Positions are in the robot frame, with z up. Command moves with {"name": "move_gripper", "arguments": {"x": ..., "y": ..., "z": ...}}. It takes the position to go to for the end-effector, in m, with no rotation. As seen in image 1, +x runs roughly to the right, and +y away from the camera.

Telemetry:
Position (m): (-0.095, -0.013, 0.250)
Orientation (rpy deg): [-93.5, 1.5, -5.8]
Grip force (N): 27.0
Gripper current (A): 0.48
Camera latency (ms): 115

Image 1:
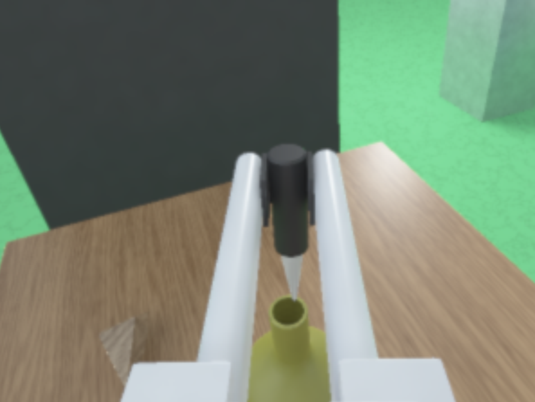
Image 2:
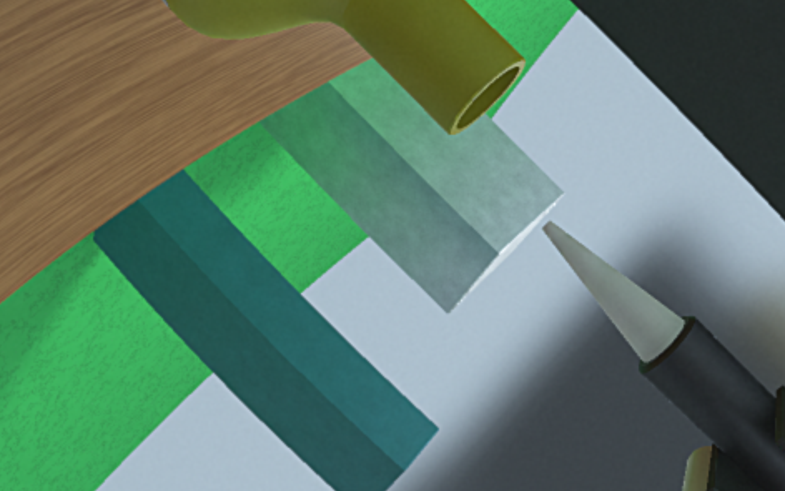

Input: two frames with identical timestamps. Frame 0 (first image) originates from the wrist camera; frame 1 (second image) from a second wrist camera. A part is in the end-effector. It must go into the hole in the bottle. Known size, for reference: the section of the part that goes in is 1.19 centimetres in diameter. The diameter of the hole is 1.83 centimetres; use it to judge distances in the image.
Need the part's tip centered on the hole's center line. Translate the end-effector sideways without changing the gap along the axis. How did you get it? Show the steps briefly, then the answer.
Now at (-0.095, -0.013, 0.250)
Move by (-0.004, 0.014, 0.000)
x: -0.095 - 0.004 = -0.099
y: -0.013 + 0.014 = 0.001
z: 0.250 + 0.000 = 0.250
Answer: {"name": "move_gripper", "arguments": {"x": -0.099, "y": 0.001, "z": 0.250}}
